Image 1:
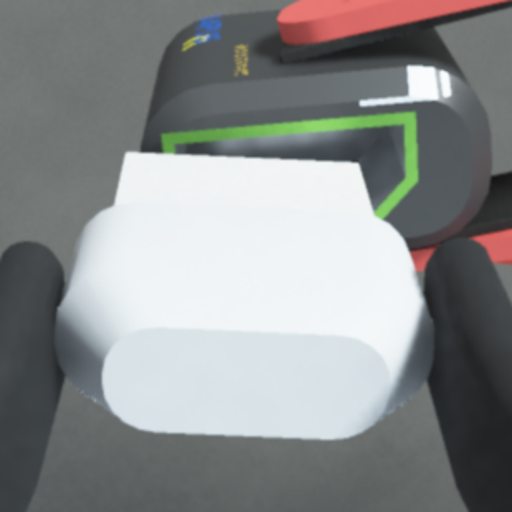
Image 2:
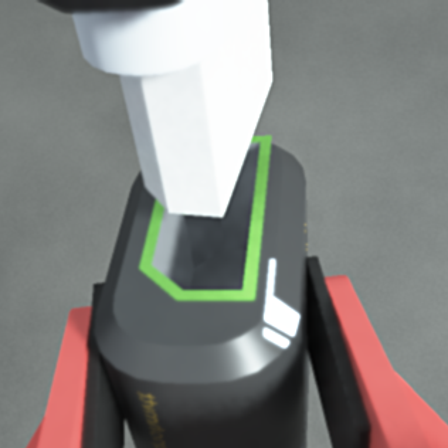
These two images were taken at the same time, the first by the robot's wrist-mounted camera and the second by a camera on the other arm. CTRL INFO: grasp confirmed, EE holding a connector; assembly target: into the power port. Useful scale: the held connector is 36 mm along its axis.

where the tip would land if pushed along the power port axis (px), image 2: (213, 178)
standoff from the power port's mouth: 4.7 mm
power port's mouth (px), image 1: (291, 177)
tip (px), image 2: (208, 142)
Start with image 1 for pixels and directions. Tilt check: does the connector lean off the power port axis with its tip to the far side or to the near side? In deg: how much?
0°
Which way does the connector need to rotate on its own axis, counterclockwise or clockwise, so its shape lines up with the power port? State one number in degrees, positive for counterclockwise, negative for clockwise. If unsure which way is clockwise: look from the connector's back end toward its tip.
8
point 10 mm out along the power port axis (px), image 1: (296, 214)
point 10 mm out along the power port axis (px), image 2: (195, 130)
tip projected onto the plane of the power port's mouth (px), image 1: (239, 182)
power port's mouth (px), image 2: (207, 210)
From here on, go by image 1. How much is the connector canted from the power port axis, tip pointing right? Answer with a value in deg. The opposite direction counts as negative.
-1
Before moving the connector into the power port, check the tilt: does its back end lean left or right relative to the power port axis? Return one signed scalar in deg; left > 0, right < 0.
-1
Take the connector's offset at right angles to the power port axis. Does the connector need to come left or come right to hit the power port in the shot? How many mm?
Right, 5.4 mm
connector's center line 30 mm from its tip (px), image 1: (244, 342)
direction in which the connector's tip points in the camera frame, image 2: [0.15, 0.63, 0.76]
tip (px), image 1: (239, 199)
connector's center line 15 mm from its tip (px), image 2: (188, 5)
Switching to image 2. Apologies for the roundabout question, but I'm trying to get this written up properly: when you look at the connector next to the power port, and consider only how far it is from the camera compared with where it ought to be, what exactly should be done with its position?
Move it closer to the camera
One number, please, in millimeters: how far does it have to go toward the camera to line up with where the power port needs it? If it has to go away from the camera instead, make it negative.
+5.3 mm
